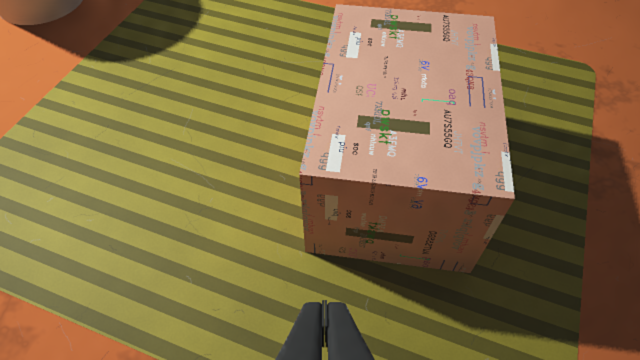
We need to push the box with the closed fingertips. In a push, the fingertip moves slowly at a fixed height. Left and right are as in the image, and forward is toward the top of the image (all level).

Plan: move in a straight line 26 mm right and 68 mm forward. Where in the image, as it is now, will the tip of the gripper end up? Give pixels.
(387, 149)

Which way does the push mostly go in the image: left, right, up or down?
up

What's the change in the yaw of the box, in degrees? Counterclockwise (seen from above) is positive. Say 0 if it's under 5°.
0

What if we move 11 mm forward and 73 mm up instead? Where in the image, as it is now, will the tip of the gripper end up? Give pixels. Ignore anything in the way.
(323, 134)

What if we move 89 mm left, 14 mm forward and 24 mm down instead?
(96, 297)
